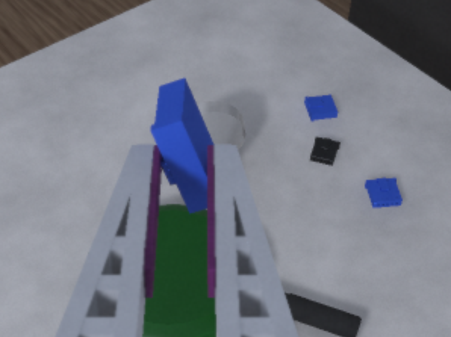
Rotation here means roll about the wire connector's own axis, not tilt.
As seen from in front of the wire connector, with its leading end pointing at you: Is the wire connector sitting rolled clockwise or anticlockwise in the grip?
clockwise
